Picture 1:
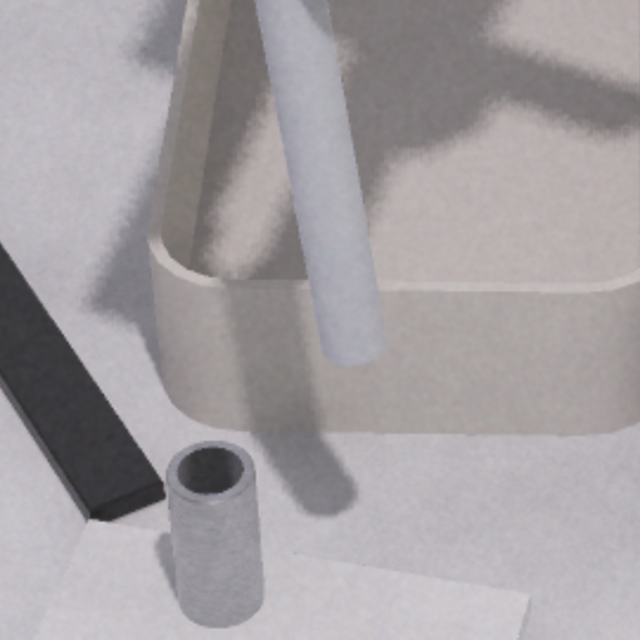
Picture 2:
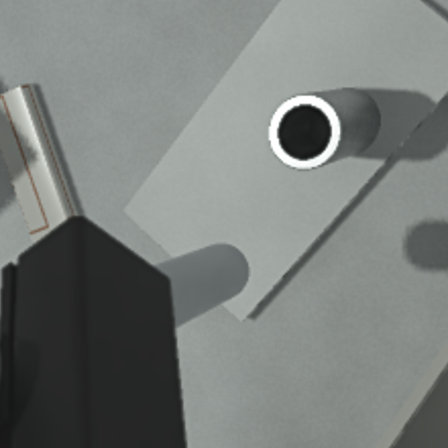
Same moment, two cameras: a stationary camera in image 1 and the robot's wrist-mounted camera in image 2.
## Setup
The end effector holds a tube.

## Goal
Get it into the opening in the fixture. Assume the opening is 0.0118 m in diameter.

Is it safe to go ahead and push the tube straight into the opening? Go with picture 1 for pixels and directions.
No. Swing the tube's rear end 6° right and 4° toward the camera, pivoting on its tip. Move the tube 2.65 cm left and 0.14 cm toward the camera. Then guide it straight in.
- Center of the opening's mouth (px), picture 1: (210, 470)
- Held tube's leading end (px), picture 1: (354, 344)
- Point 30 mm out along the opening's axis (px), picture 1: (199, 345)
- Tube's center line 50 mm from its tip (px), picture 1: (311, 109)
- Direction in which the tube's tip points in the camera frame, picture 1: [0.11, 0.83, 0.55]
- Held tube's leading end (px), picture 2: (221, 271)
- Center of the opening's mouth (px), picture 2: (304, 132)
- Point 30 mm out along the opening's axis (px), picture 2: (254, 144)
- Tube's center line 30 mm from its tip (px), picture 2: (175, 291)
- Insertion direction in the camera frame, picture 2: [0.52, -0.25, 0.81]
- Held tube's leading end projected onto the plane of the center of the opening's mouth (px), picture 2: (265, 250)
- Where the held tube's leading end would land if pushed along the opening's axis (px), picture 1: (360, 452)
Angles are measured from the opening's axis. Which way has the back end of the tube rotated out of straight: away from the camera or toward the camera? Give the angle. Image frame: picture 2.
Toward the camera, 7°
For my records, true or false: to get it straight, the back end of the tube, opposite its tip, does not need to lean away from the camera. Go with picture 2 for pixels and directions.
False
